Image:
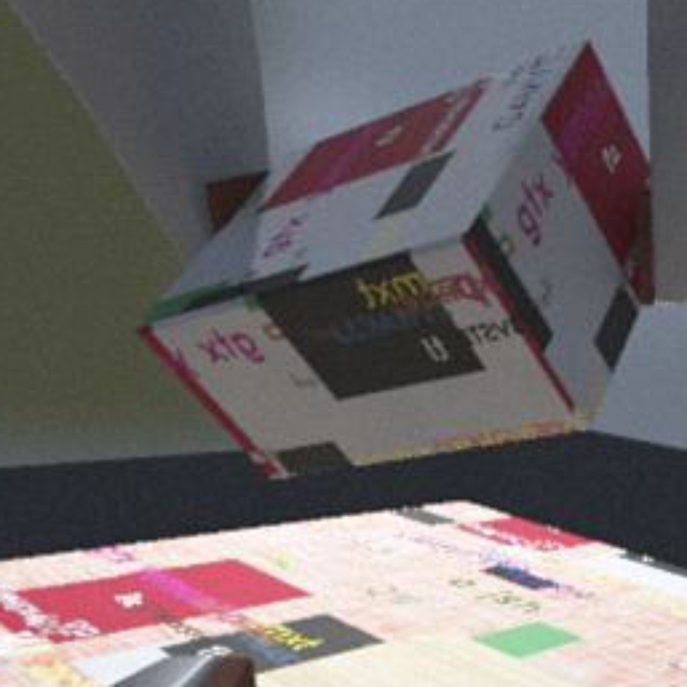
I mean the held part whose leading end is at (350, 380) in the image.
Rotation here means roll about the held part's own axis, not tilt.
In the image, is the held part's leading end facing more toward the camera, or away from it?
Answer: Toward
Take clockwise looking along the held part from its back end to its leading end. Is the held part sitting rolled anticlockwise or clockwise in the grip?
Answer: Clockwise
